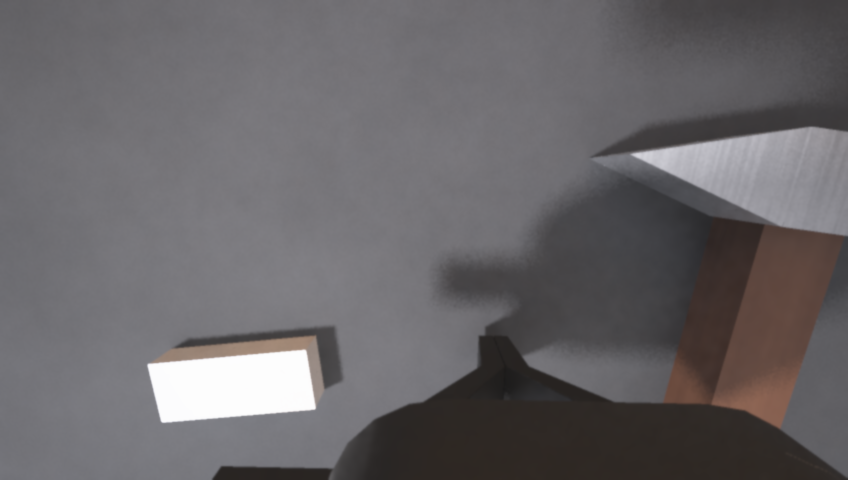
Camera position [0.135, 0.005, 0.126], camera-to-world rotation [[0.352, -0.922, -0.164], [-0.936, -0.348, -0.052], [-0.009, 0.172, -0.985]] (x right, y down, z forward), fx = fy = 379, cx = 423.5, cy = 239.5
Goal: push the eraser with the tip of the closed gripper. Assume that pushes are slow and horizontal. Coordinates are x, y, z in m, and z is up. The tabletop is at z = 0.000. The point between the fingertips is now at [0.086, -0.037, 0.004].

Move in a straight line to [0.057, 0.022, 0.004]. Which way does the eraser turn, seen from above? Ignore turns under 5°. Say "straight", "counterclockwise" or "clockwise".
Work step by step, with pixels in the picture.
The push goes from [492, 353] to [304, 370].
In the picture, it goes mostly left.
The center of mass is at [240, 377].
The push's line passes through the center of mass.
Pushing left, through the center of mass, slides it with almost no turn.
Answer: straight

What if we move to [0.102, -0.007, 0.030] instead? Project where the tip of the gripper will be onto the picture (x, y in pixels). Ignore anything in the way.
[427, 306]
